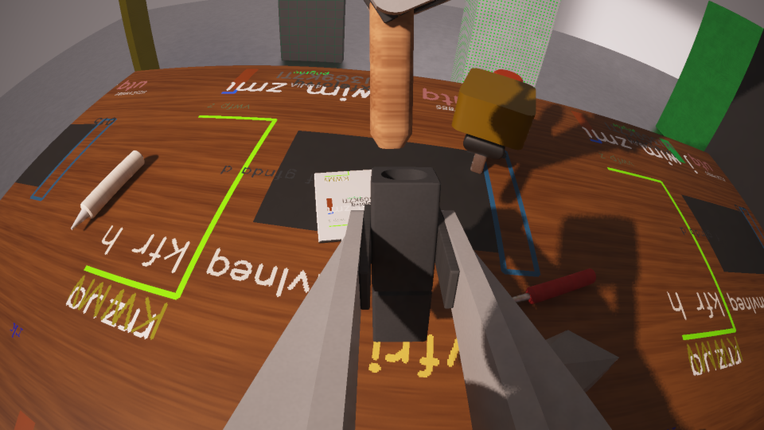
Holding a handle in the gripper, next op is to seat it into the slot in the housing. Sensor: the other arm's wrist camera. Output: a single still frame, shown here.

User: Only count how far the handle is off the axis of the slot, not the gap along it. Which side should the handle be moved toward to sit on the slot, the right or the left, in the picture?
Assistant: right
